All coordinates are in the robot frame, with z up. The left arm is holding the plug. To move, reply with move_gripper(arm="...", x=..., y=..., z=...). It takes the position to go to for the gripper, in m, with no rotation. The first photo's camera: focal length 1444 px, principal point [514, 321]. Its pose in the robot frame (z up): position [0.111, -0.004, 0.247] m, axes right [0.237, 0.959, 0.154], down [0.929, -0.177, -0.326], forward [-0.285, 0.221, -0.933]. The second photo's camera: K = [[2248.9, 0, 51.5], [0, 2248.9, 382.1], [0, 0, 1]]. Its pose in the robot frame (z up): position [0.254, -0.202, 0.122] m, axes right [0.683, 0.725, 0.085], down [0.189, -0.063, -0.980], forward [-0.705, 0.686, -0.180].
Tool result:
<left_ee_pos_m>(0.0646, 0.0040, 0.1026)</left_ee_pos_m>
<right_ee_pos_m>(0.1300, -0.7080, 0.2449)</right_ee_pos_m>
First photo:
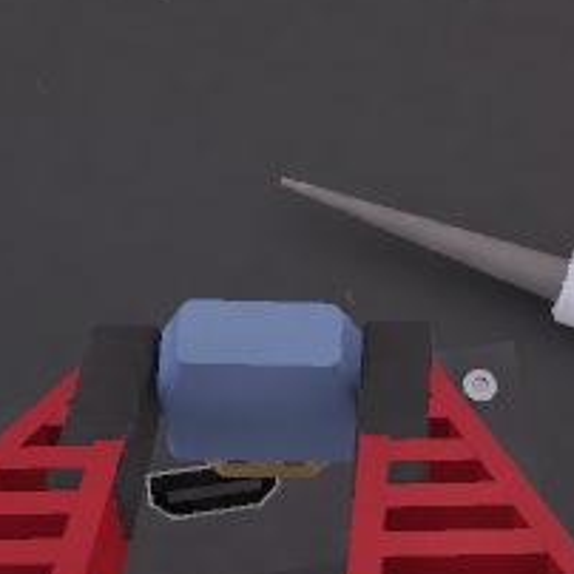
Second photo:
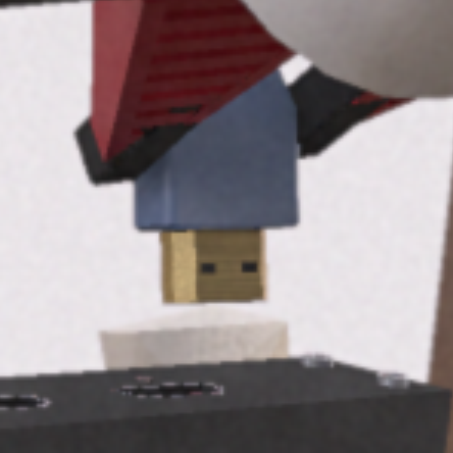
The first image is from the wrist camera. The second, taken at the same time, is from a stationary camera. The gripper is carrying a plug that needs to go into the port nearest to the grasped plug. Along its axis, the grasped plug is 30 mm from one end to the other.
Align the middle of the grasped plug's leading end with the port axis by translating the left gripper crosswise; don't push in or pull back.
move_gripper(arm="left", x=0.0643, y=-0.0024, z=0.1026)
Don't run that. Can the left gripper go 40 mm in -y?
move_gripper(arm="left", x=0.0646, y=-0.0360, z=0.1026)
